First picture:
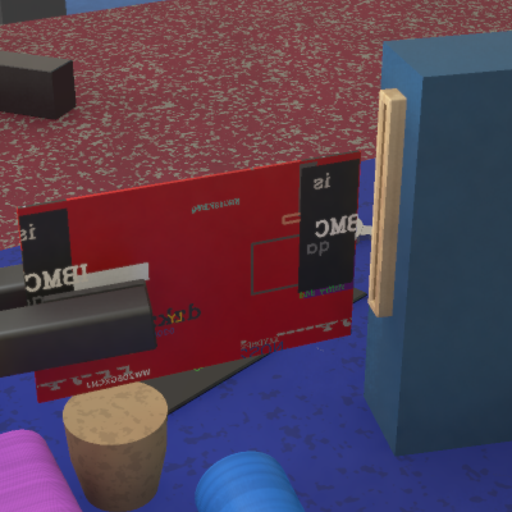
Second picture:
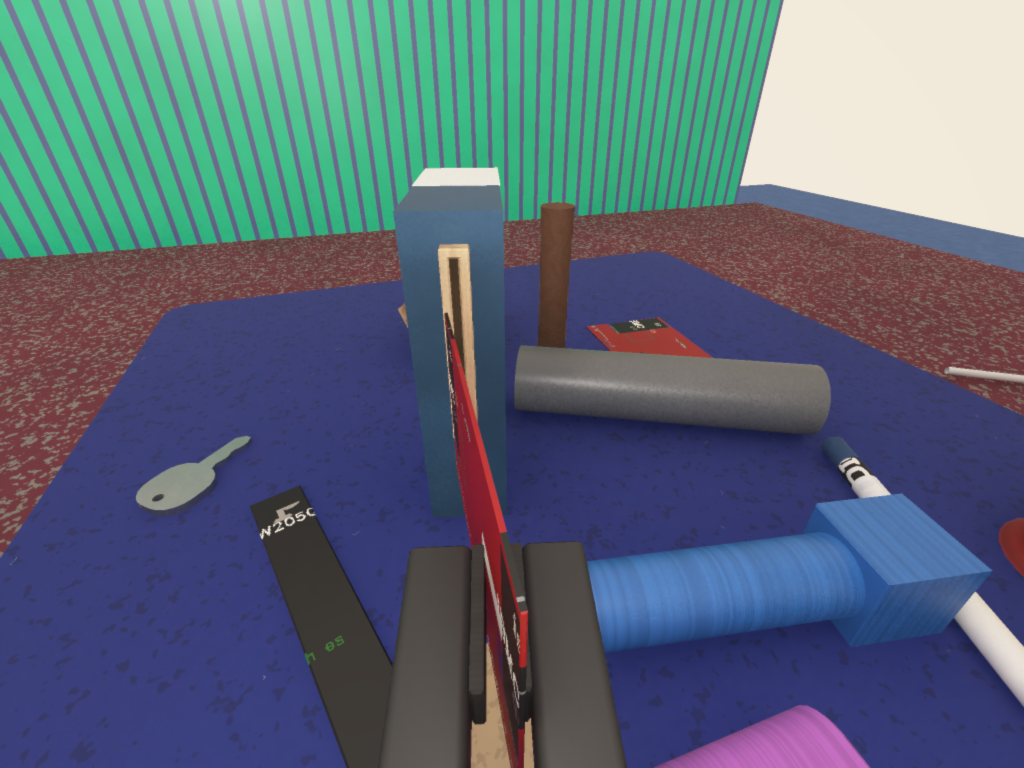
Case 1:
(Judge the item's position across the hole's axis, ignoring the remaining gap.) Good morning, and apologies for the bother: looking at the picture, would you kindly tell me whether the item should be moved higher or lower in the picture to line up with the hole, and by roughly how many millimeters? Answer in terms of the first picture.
Higher, by 9.1 mm

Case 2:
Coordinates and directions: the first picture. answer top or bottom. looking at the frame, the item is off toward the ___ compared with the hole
bottom

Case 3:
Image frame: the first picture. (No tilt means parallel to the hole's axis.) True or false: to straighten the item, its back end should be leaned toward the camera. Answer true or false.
false

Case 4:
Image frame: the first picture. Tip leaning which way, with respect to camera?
Away from the camera.

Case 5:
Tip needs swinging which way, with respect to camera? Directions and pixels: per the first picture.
Toward the camera.

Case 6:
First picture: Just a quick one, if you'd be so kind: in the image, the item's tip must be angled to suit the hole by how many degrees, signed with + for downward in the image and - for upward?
+4°

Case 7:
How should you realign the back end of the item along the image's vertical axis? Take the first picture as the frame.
Tilt it up

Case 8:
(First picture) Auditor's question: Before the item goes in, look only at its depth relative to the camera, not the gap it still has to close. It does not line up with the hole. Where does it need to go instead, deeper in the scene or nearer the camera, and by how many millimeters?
Nearer the camera, 8.0 mm
